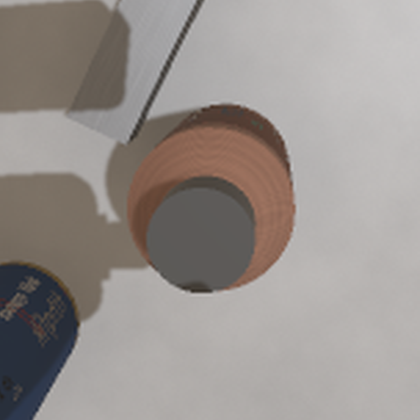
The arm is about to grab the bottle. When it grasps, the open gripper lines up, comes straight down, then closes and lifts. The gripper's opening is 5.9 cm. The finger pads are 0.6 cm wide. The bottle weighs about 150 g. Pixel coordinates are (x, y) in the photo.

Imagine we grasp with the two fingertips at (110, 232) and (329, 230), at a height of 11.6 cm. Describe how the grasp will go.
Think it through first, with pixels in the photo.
Way in: clear.
The fingers overlap it by 1.0 cm from their tips.
Width at the pads: 2.7 cm
Once gripped, the pads press on it head-on.
Weight: about 150 g
Center of mass: (217, 190), 0.0 cm horizontally from the middle of where it's gripped
The pads can hold that.
Answer: It's held firmly, and lifts cleanly.
